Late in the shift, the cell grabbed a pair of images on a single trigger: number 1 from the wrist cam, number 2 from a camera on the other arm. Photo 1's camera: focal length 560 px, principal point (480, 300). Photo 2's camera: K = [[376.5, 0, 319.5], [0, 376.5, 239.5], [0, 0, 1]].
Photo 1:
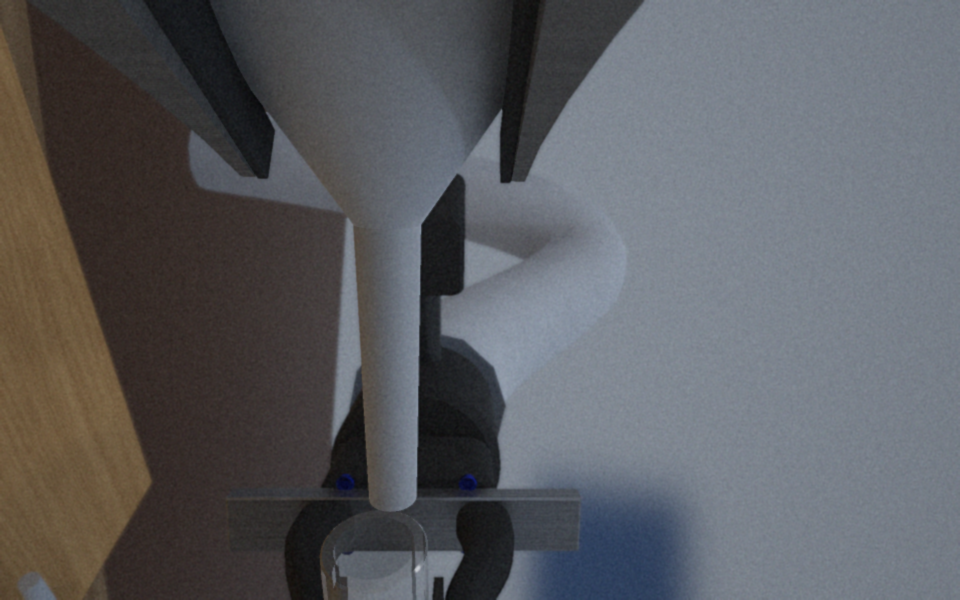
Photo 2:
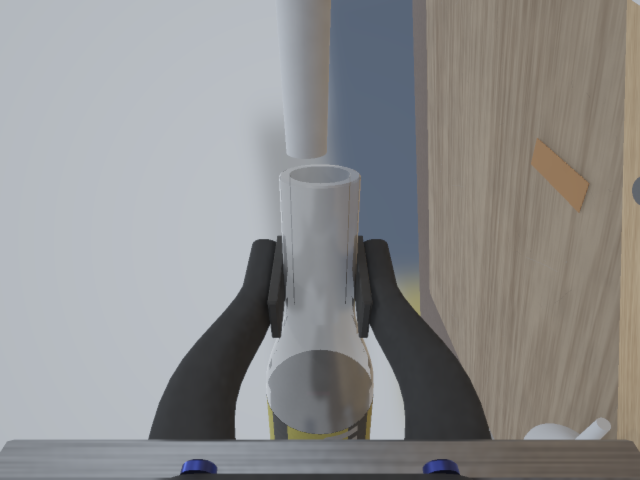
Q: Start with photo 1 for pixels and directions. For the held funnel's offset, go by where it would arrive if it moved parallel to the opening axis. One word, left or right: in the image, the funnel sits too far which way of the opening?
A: right
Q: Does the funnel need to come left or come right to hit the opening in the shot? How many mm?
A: Left, 4 mm
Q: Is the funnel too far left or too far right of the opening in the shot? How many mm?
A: Right, 4 mm
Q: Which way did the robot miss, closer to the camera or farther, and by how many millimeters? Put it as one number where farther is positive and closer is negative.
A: +5 mm
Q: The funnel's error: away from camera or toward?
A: Away from the camera.
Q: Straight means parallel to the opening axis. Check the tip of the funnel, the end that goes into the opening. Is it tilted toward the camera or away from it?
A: Toward the camera
